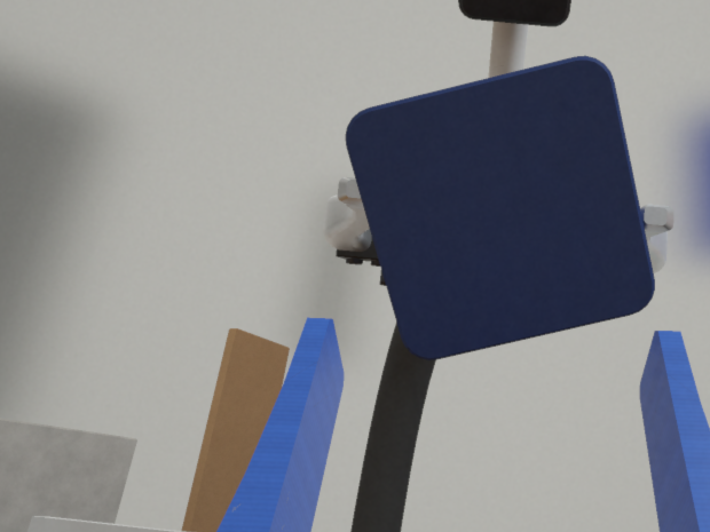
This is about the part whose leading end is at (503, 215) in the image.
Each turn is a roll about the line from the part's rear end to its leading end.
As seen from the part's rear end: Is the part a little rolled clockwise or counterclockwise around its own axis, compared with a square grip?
clockwise
